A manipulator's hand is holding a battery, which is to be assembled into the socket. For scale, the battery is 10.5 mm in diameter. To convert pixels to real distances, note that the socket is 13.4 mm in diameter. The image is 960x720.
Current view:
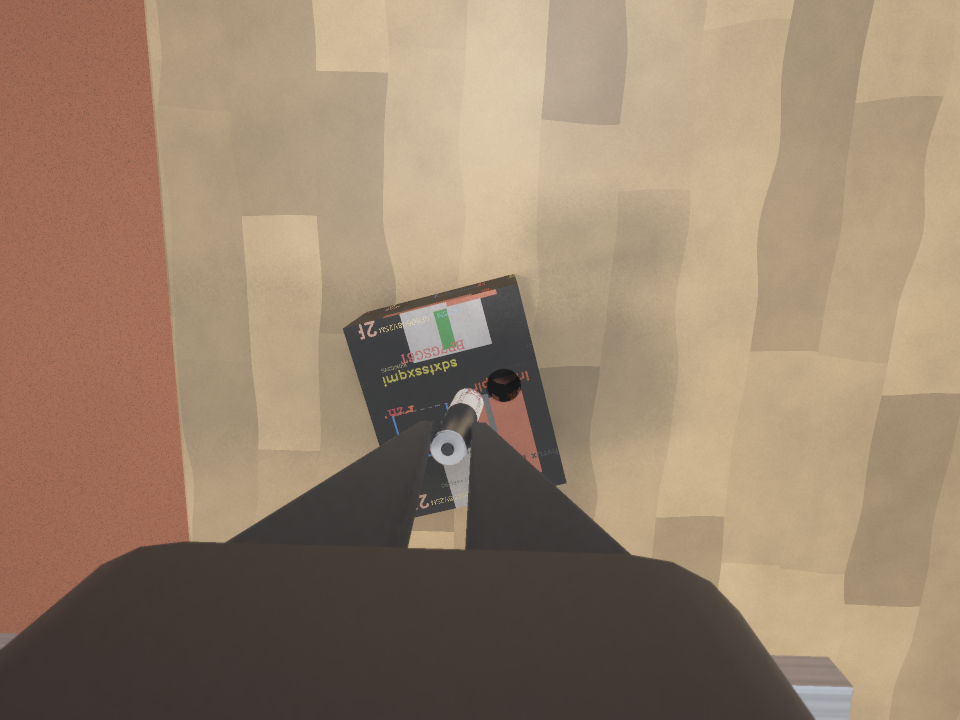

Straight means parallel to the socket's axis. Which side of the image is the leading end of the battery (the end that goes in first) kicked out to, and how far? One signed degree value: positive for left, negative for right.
-5°
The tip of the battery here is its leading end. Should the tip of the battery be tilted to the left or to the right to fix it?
The tip should be tilted to the left.
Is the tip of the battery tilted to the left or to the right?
The tip is tilted to the right.
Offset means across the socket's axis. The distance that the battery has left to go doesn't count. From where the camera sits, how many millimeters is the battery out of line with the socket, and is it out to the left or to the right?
12.6 mm, to the left
